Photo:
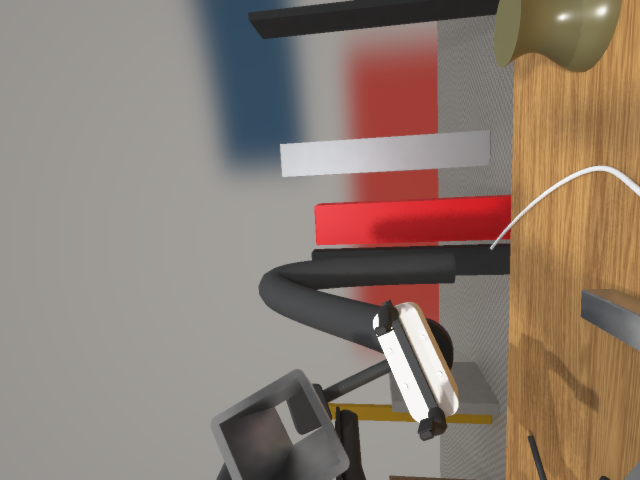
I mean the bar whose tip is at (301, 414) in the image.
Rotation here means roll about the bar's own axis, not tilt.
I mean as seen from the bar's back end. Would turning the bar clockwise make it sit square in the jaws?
yes
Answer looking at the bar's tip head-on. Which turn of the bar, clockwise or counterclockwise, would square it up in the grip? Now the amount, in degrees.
counterclockwise, 31°
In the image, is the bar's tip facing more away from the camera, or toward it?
away
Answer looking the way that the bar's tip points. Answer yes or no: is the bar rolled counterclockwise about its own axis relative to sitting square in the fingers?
yes
